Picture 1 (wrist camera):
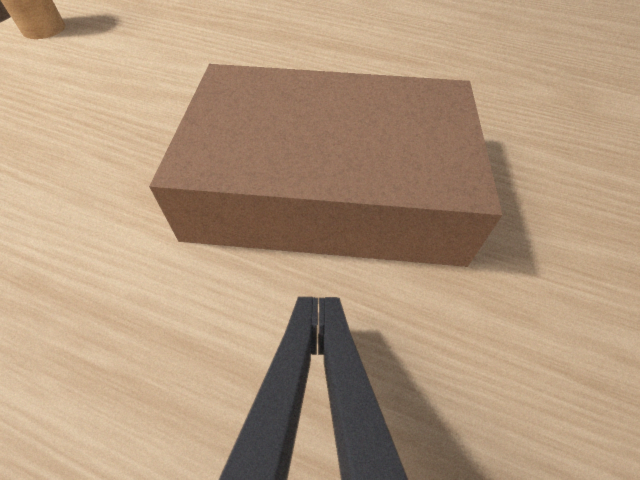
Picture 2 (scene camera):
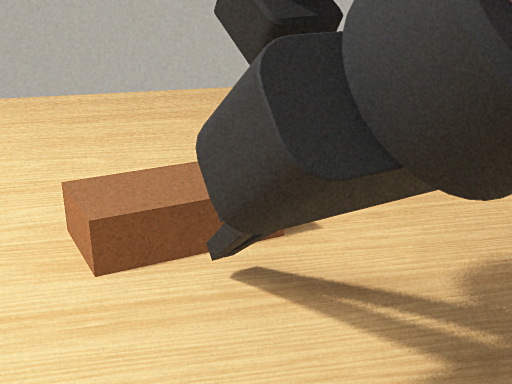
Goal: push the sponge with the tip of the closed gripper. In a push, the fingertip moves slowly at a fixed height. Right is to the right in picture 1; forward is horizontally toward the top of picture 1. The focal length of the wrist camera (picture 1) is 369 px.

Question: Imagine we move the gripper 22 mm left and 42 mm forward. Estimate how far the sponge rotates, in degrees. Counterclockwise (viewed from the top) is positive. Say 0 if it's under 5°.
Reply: -13
